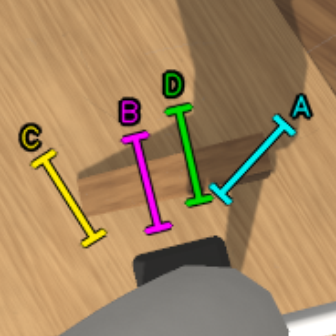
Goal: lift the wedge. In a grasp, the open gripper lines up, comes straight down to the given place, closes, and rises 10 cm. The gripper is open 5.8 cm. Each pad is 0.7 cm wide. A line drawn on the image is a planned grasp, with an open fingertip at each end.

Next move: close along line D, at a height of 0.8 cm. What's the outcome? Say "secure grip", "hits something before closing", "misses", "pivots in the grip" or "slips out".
secure grip
